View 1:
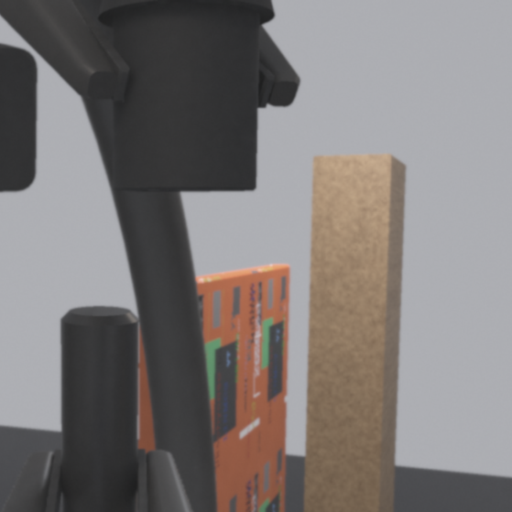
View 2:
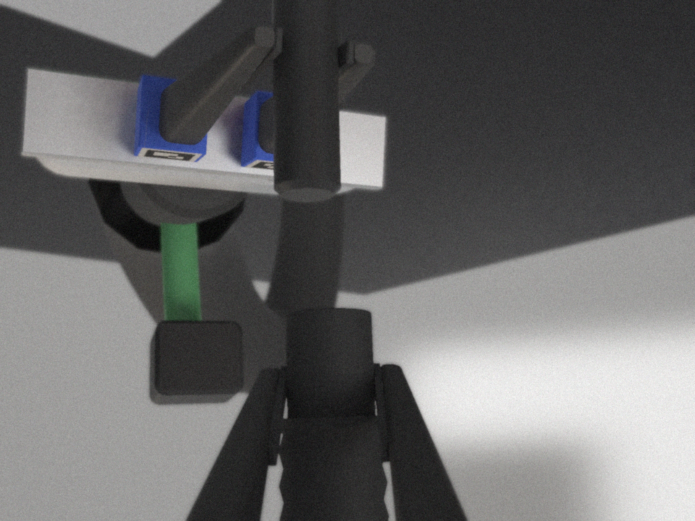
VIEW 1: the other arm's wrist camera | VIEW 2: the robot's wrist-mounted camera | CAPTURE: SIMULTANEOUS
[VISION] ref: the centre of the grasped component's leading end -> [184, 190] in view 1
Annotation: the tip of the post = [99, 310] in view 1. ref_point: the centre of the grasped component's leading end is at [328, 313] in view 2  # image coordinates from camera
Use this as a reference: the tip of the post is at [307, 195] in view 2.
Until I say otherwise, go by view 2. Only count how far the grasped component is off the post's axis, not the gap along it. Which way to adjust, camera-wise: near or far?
Near.

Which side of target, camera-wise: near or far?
Far.

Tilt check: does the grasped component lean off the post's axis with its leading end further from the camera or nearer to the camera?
further

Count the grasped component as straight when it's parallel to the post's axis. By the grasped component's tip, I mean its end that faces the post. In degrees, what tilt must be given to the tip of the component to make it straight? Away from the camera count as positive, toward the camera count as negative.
-2°

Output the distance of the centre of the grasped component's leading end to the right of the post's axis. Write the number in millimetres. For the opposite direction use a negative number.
3.4
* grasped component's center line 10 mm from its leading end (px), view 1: [185, 105]
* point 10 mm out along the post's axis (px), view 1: [100, 242]
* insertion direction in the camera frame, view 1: [0.00, 0.98, 0.17]
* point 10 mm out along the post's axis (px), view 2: [308, 253]
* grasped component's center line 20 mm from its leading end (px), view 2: [331, 417]
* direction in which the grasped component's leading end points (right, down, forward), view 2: [-0.03, -0.98, 0.22]
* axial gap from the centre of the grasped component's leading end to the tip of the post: 18.0 mm
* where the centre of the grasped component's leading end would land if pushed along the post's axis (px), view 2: [326, 225]
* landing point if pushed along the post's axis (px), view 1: [181, 338]
